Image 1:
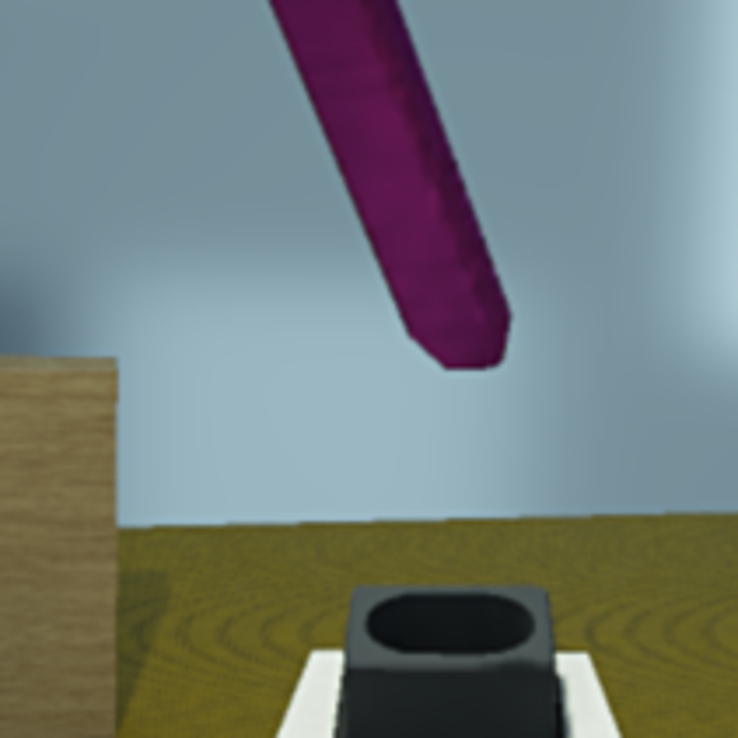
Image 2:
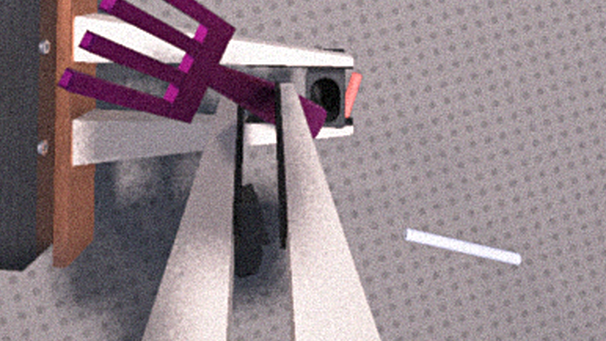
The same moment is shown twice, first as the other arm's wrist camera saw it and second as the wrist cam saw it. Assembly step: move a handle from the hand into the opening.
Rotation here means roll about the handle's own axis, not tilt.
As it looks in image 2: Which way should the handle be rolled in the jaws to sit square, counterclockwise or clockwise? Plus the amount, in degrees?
counterclockwise, 27 degrees
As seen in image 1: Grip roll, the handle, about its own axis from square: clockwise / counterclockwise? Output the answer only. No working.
clockwise
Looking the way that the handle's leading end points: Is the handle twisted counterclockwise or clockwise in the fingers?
clockwise
